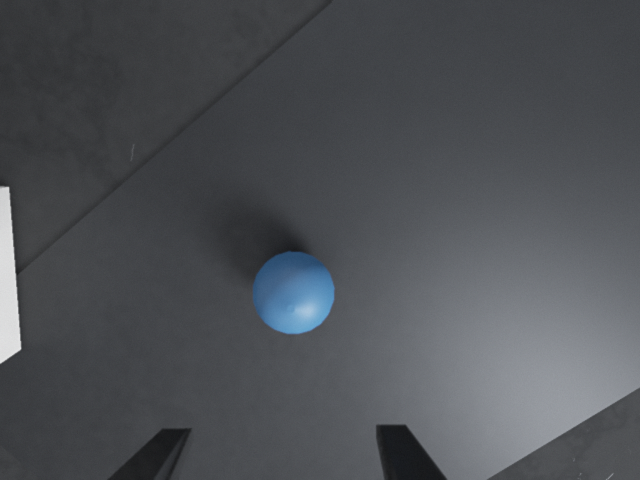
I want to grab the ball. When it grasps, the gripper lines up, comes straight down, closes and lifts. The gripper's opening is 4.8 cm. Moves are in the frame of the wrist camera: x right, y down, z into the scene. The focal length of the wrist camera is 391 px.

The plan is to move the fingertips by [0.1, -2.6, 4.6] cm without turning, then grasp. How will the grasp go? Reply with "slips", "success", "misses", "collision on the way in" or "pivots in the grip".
success

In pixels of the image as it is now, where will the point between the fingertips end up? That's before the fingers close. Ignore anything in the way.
[298, 305]
